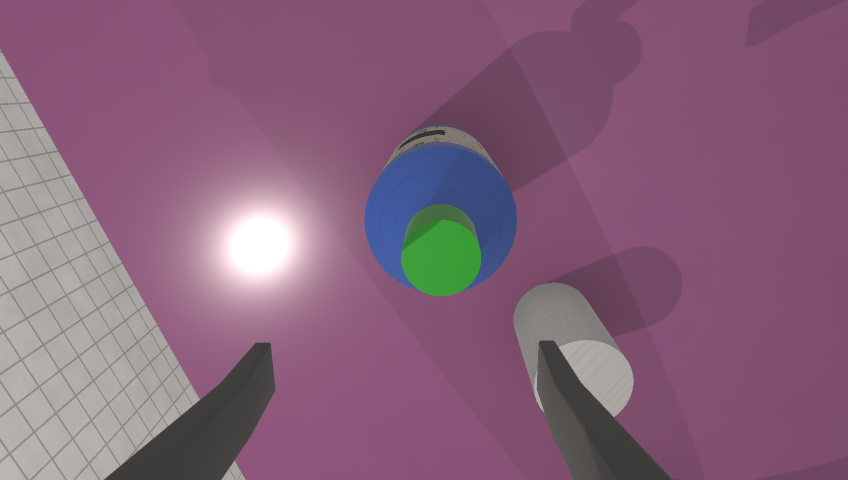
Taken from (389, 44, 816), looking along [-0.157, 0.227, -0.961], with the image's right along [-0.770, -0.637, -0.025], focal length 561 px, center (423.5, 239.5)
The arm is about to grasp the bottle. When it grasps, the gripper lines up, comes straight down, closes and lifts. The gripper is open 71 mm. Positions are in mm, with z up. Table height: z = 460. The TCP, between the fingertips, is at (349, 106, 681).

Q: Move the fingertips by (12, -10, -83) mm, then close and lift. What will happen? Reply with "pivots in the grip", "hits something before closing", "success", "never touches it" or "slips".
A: success

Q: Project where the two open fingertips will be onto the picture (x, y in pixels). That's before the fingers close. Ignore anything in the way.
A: (321, 231) and (497, 229)

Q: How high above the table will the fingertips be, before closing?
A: 138 mm
